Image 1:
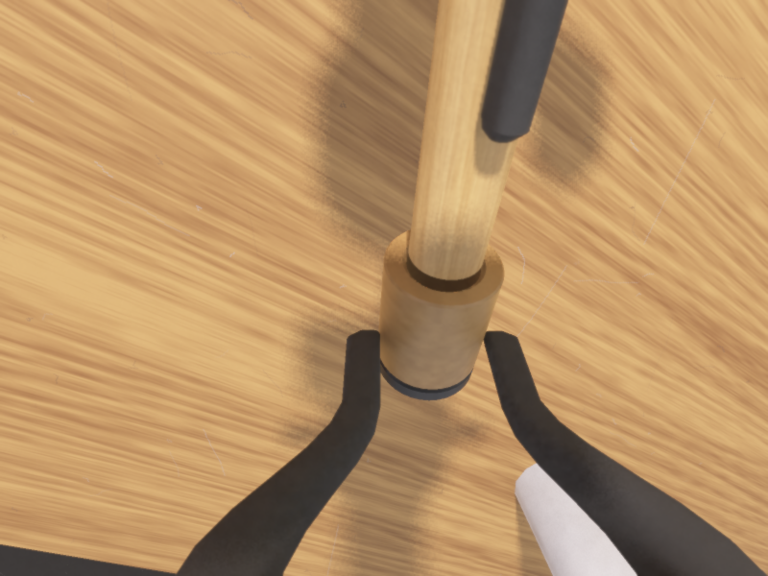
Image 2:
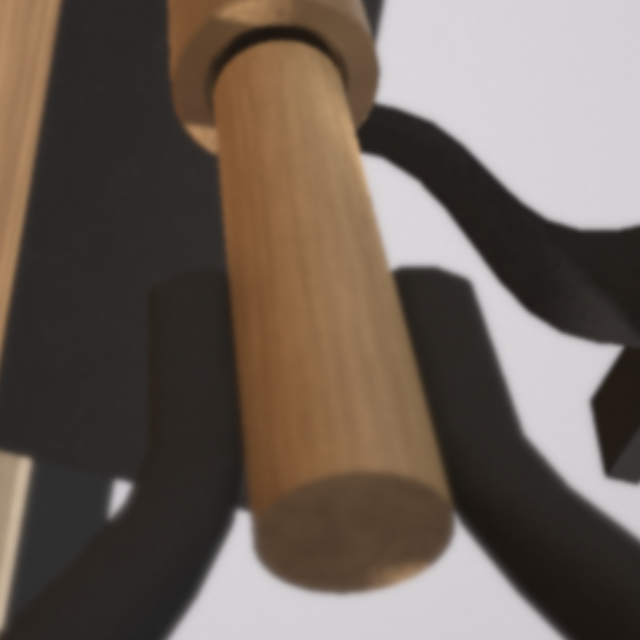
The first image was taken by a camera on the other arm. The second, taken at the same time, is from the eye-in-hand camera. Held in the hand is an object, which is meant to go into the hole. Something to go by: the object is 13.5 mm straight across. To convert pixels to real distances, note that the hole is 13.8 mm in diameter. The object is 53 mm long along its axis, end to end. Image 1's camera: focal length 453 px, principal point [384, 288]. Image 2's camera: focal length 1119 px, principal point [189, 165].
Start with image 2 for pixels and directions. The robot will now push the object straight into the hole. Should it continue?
Yes. It's lined up and straight, so slide it straight in.
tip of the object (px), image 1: [445, 253]
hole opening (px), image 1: [444, 261]
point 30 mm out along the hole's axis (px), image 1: [477, 98]
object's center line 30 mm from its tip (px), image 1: [480, 83]
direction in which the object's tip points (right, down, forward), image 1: [-0.05, 0.69, 0.72]
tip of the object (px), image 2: [278, 96]
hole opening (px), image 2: [276, 86]
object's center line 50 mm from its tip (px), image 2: [346, 495]
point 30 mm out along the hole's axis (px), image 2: [309, 277]
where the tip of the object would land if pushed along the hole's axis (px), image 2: [276, 86]
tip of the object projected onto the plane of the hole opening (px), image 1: [444, 261]
